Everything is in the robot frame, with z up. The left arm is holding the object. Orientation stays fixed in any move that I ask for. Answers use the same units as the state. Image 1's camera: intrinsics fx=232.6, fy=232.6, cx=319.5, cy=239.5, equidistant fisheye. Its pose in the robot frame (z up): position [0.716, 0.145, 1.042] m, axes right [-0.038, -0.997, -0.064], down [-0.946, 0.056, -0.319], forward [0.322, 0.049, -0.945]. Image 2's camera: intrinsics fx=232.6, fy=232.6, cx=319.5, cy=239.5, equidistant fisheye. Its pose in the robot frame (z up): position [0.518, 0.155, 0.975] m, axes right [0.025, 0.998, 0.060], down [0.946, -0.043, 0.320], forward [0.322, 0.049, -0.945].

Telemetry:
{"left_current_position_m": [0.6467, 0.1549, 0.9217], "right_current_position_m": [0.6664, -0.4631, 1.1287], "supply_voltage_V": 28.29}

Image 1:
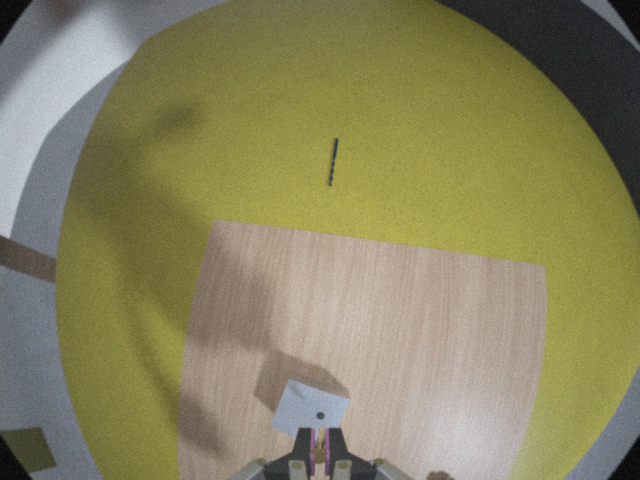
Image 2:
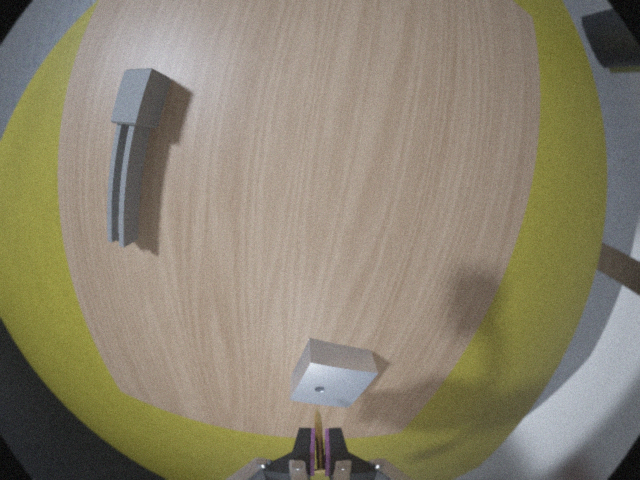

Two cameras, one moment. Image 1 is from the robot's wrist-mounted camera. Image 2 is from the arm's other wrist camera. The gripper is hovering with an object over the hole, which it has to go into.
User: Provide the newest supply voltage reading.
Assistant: 28.29 V
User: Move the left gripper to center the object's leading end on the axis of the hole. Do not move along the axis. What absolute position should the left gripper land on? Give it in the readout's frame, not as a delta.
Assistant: [0.6473, 0.1573, 0.9217]
